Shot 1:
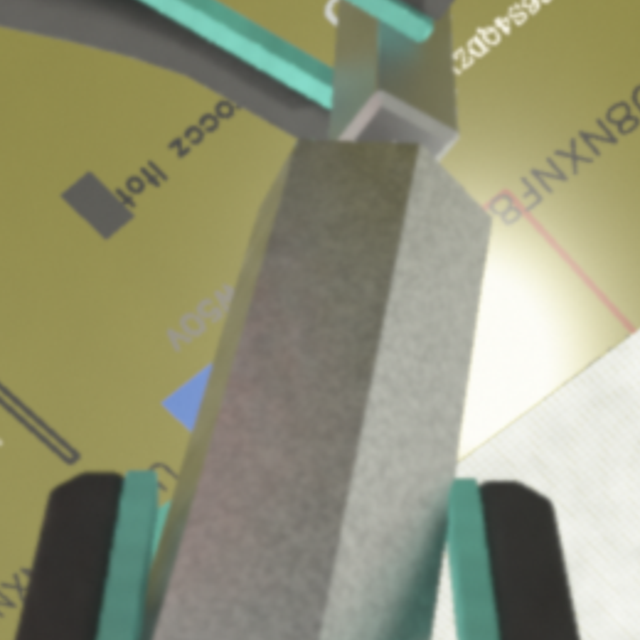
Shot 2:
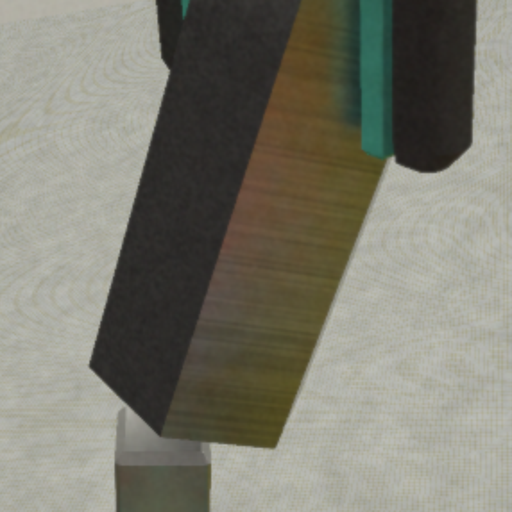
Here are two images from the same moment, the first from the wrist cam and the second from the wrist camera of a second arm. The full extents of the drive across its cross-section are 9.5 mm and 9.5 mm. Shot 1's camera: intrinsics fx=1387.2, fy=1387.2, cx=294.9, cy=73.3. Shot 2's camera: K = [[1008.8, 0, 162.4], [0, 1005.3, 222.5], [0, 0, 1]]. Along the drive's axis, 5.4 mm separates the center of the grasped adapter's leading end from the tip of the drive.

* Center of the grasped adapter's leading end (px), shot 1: (373, 210)
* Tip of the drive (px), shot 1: (392, 151)
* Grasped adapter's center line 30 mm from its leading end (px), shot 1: (308, 500)
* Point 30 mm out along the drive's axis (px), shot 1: (391, 378)
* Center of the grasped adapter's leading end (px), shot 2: (197, 382)
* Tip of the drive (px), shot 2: (162, 427)
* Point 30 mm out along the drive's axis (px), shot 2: (162, 149)
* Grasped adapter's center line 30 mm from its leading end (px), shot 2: (290, 103)
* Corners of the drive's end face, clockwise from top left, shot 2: (125, 405), (200, 405), (203, 452), (122, 452)
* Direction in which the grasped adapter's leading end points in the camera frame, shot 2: [-0.25, 0.87, 0.41]
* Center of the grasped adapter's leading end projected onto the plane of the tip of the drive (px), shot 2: (196, 427)
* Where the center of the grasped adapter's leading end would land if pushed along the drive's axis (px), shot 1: (374, 176)

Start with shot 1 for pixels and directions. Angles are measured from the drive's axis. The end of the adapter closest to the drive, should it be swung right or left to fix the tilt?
It should be swung left.

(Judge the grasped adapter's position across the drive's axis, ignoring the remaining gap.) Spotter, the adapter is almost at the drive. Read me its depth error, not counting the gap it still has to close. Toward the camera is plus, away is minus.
-2.9 mm

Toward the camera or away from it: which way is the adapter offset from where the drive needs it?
Away

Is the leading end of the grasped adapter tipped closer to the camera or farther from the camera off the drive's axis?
Closer

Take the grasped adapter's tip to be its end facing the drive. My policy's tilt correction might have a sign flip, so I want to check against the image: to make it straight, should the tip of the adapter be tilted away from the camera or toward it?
The tip should be tilted away from the camera.

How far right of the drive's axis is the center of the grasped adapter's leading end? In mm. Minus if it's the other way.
-1.7

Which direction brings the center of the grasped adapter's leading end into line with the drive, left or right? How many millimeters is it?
Right, 1.7 mm

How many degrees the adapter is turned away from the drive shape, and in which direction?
10° counterclockwise
